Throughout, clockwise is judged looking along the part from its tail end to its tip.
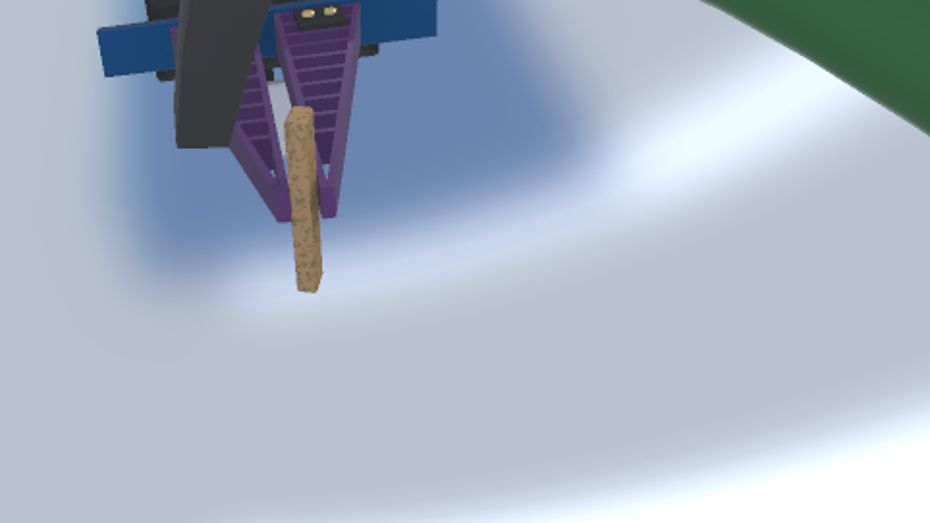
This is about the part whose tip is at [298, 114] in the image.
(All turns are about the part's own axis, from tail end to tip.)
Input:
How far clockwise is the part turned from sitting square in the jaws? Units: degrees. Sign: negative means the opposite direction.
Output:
-20
